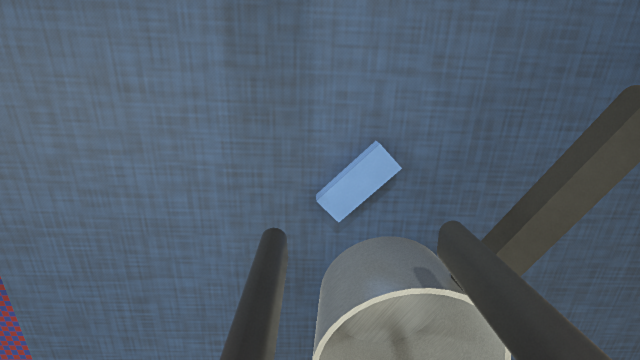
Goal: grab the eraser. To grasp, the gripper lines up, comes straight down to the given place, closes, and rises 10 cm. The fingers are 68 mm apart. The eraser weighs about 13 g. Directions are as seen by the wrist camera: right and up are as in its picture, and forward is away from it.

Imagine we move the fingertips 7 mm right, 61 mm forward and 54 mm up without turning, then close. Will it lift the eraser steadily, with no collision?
No

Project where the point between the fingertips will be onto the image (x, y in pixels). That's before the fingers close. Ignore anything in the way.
(359, 143)
